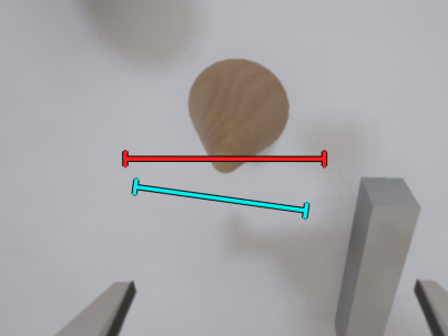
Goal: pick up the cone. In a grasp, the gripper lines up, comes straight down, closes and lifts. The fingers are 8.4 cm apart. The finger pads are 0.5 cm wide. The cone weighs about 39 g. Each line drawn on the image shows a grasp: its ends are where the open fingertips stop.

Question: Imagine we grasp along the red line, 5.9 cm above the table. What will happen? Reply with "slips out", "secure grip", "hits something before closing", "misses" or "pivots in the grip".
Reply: secure grip
